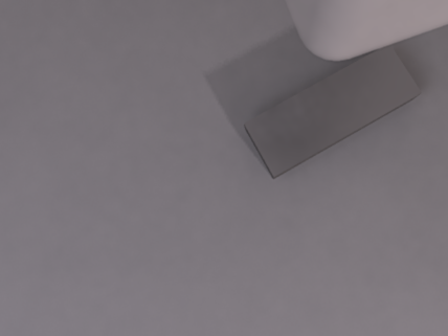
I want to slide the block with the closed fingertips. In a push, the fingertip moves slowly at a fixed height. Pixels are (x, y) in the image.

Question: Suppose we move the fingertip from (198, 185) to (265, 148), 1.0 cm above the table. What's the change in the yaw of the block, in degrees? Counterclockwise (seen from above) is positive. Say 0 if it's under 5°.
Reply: 0
